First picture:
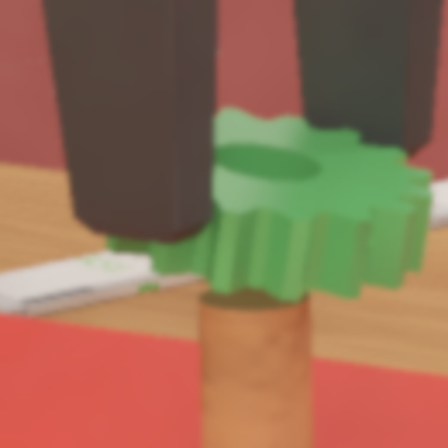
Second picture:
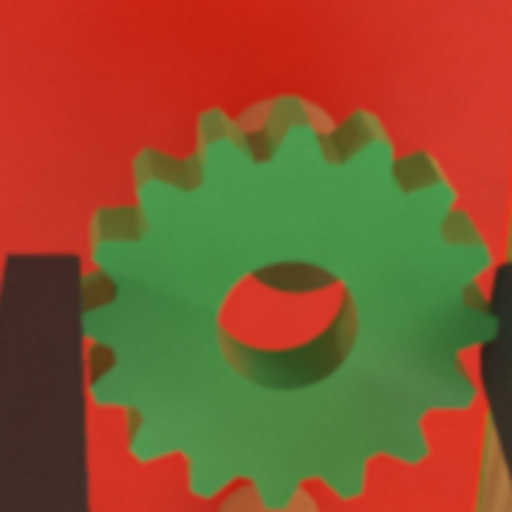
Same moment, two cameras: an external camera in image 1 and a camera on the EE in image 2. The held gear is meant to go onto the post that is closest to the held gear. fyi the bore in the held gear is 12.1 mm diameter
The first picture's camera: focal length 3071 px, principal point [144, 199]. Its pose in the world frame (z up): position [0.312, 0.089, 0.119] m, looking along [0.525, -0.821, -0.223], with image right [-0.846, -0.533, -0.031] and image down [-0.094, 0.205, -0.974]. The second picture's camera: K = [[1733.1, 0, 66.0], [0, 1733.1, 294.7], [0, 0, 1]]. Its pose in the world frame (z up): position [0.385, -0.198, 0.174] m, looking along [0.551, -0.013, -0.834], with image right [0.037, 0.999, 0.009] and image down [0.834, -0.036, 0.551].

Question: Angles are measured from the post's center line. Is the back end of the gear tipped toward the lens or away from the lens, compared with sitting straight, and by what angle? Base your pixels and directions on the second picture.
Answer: Toward the lens, 10°
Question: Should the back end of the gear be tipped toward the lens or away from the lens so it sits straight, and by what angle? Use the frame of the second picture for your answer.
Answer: Away from the lens, 10°
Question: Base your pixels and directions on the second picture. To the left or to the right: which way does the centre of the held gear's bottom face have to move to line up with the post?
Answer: Right
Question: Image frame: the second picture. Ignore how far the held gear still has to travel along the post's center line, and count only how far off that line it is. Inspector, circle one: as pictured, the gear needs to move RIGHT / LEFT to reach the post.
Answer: Right
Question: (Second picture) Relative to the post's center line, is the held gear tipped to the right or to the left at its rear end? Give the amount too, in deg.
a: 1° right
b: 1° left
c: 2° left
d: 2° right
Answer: d
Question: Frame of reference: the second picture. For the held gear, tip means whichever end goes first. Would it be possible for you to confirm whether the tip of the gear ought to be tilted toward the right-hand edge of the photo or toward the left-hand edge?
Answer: It ought to be tilted toward the right-hand edge.
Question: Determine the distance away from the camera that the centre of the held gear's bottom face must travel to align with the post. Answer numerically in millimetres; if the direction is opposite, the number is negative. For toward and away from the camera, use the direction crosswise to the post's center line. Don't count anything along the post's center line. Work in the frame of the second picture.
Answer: -0.9
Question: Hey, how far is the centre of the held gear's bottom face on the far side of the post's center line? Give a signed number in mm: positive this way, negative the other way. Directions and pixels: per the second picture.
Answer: 0.9
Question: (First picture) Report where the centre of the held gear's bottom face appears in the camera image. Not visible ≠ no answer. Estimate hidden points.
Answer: [253, 238]
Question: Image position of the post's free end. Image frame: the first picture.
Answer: [254, 296]
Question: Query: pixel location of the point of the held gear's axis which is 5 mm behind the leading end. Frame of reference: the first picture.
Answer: [260, 193]
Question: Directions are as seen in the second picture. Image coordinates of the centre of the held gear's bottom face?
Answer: [276, 288]
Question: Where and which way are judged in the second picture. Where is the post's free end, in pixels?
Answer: [301, 240]
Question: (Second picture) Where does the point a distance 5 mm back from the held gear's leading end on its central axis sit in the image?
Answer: [283, 310]
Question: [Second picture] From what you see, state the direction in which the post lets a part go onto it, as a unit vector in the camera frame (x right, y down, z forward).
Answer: [-0.01, -0.55, 0.83]
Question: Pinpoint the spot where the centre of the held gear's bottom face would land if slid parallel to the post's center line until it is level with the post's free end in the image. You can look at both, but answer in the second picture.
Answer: [270, 256]
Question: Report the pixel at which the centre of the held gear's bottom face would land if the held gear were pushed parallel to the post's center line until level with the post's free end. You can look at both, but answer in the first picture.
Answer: [254, 288]
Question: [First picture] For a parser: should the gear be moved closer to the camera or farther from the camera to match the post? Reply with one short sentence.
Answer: It should be moved closer to the camera.
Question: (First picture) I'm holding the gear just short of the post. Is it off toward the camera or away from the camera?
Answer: It's off away from the camera.
